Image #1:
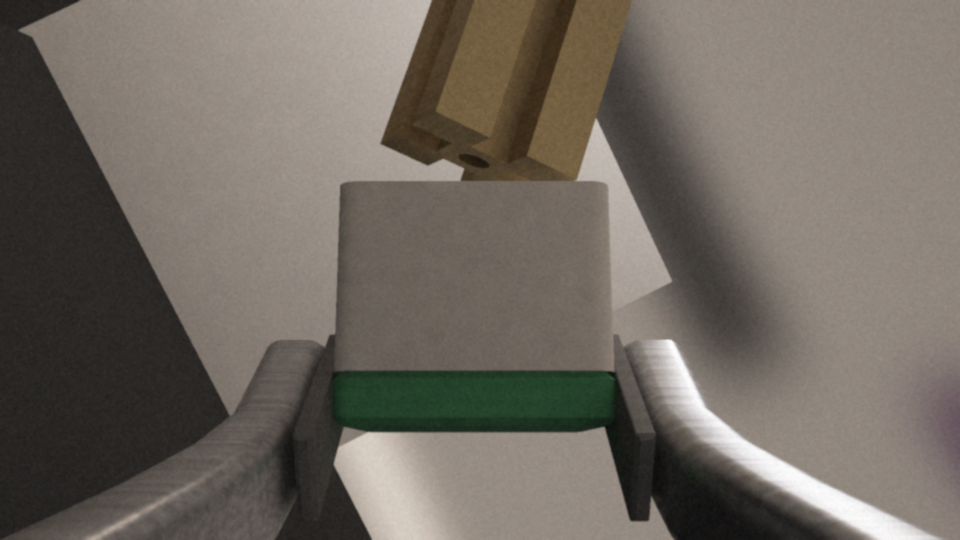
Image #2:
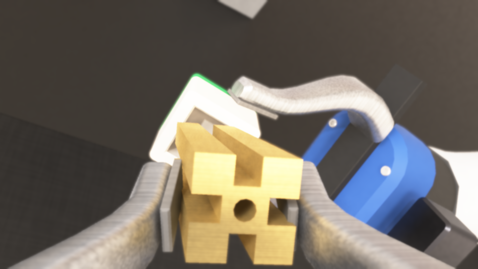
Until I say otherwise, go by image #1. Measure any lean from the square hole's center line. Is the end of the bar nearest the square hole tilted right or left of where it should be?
left

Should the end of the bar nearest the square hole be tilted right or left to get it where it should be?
right
